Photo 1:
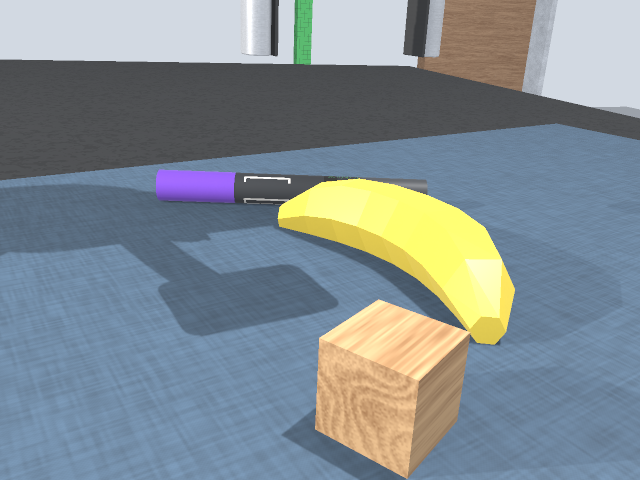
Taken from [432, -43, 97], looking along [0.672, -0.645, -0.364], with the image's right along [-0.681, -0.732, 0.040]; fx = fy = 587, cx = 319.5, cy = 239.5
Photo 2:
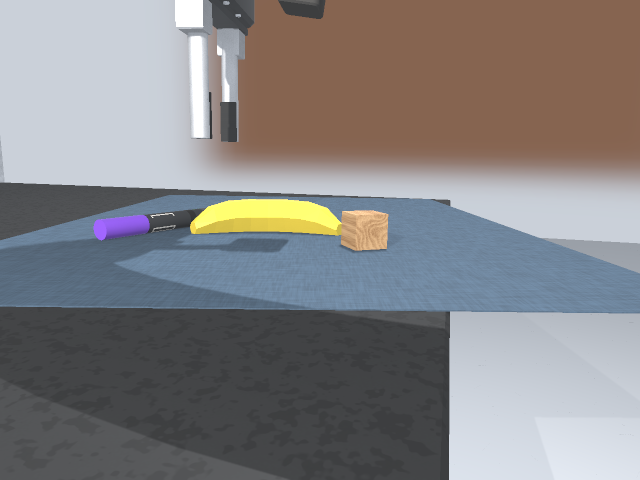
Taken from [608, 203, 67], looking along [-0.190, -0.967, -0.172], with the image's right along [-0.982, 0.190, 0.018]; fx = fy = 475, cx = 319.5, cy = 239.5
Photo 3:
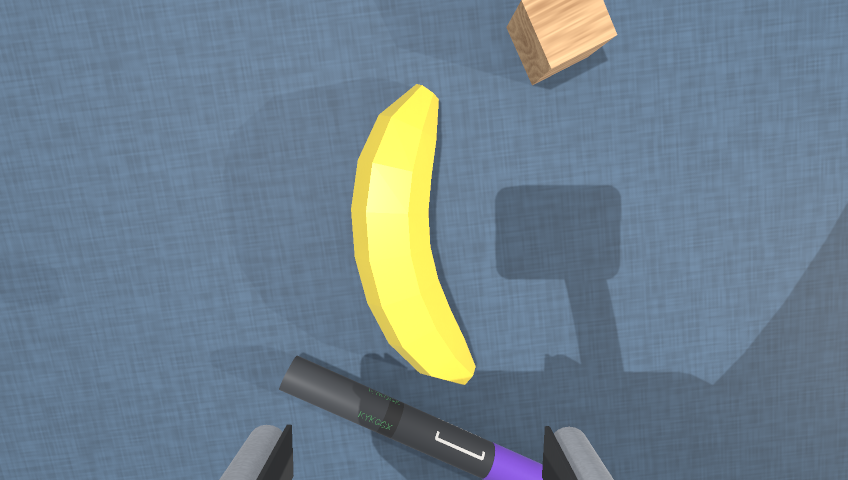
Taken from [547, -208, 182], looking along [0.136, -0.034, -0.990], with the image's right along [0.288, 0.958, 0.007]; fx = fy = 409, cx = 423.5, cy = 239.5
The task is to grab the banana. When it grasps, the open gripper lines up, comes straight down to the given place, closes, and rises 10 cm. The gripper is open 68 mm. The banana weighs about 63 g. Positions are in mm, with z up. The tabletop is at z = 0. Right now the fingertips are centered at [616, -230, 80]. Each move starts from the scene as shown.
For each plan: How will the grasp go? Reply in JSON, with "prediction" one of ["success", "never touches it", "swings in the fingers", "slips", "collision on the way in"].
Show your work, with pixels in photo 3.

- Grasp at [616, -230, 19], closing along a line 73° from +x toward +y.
Open fingertips: [338, 355] and [500, 356]
Their height above the table: 19 mm
Way in: clear.
The fingers overlap it by 8 mm from their tips.
They meet a corner or a slope.
That's too steep for friction to hold.
Answer: {"prediction": "slips"}

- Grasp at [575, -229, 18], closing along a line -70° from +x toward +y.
Open fingertips: [328, 310] and [461, 213]
Their height above the table: 18 mm
Way in: clear.
The fingers overlap it by 9 mm from their tips.
They meet a corner or a slope.
That's too steep for friction to hold.
Answer: {"prediction": "slips"}

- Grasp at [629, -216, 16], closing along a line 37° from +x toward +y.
Open fingertips: [394, 328] and [521, 417]
Their height above the table: 16 mm
Way in: a finger hits the banana at [384, 312].
Answer: {"prediction": "collision on the way in"}

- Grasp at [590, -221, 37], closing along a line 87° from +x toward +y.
Open fingertips: [334, 327] and [513, 283]
Their height above the table: 37 mm
Way in: clear.
Between the pads: nothing. They close 9 mm short of it.
Answer: {"prediction": "never touches it"}

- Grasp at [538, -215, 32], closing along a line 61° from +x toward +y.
Open fingertips: [301, 142] and [487, 182]
Their height above the table: 32 mm
Way in: clear.
Between the pads: nothing. They close 5 mm short of it.
Answer: {"prediction": "never touches it"}

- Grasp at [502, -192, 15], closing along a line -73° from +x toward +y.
Open fingertips: [355, 108] and [501, 5]
Their height above the table: 15 mm
Way in: a finger hits the cube at [523, 4].
Answer: {"prediction": "collision on the way in"}
